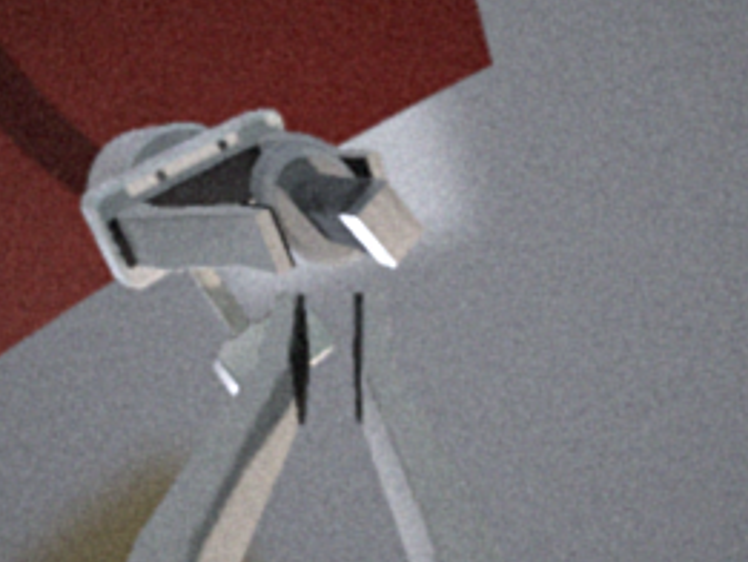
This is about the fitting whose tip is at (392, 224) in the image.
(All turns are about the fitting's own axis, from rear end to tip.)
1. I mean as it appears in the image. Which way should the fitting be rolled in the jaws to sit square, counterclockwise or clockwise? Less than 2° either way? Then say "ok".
clockwise
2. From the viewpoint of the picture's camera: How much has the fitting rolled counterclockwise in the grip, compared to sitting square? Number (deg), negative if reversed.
21
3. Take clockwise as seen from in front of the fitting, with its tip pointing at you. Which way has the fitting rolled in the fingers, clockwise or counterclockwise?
counterclockwise
